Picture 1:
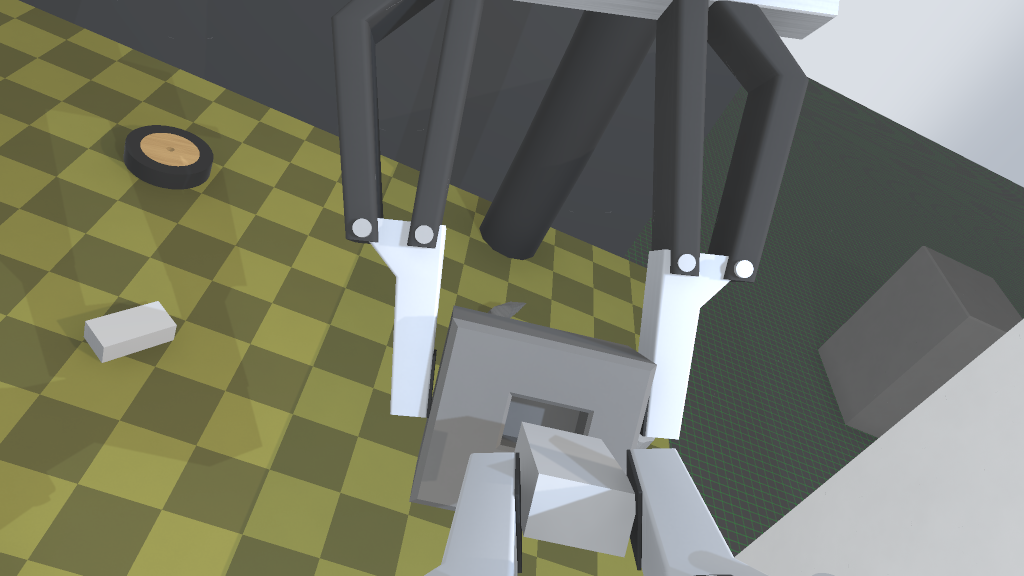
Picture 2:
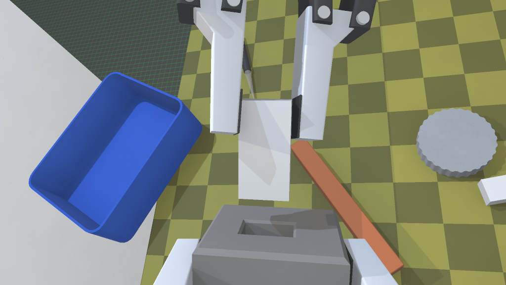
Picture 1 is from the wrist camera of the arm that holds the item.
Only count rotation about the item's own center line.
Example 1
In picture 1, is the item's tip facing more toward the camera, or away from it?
away

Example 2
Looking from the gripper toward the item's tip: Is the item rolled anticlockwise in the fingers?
no

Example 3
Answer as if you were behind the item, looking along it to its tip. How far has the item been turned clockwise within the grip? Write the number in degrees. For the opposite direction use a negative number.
+15
